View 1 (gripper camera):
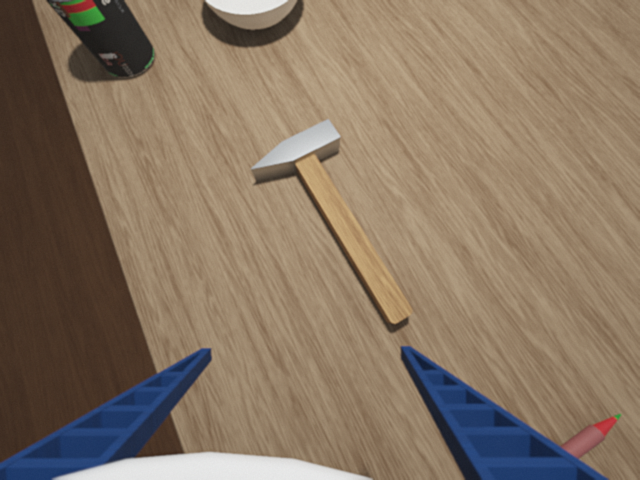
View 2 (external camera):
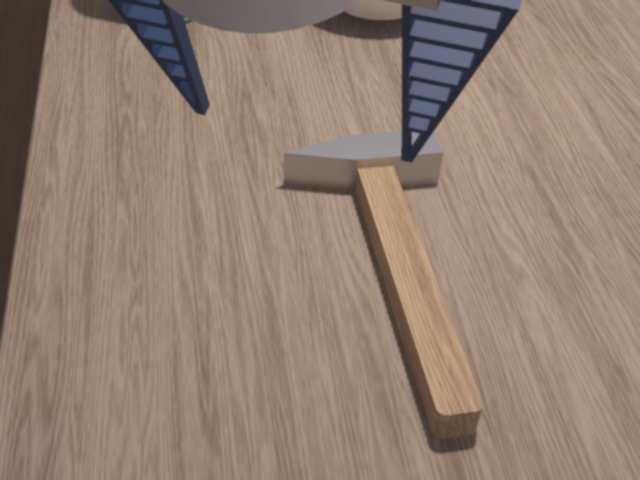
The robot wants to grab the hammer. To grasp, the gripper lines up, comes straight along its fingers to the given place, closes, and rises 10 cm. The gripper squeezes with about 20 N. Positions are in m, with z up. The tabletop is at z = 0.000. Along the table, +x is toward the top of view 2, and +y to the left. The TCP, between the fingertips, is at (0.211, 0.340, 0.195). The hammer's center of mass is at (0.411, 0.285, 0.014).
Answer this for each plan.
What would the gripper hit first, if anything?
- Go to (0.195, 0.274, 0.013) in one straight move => Nothing
